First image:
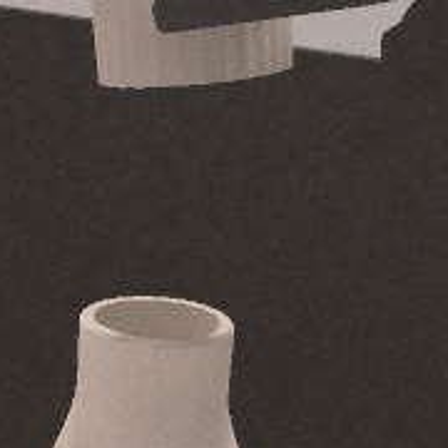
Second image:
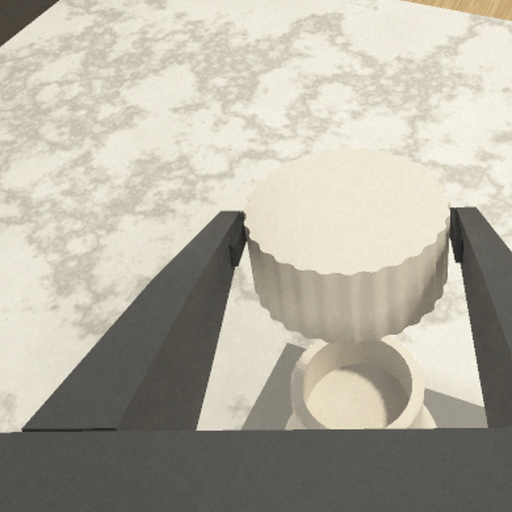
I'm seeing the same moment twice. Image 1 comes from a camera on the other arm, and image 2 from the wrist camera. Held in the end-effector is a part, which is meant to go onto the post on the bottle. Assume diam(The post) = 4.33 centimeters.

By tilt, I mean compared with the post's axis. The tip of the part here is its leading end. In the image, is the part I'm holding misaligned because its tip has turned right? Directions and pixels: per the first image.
Yes
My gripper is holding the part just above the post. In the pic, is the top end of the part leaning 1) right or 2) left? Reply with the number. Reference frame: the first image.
2
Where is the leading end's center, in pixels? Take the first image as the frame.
[195, 73]
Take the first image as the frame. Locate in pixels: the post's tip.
[157, 318]
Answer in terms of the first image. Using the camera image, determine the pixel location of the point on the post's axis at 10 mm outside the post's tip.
[159, 283]
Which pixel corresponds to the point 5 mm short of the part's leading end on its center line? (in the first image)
[194, 51]
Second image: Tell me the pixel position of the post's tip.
[357, 382]
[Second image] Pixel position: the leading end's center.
[350, 271]
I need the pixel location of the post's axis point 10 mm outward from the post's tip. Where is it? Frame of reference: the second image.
[356, 366]
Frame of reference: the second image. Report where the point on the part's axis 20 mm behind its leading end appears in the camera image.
[347, 208]
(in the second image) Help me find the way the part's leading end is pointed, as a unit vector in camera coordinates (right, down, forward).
[0.04, 0.80, 0.60]
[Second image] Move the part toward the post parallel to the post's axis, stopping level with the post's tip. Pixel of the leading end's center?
[357, 397]
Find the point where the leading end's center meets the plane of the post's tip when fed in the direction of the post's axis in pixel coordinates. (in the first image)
[176, 320]
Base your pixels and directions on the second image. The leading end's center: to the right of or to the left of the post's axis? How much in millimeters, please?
0.0 mm
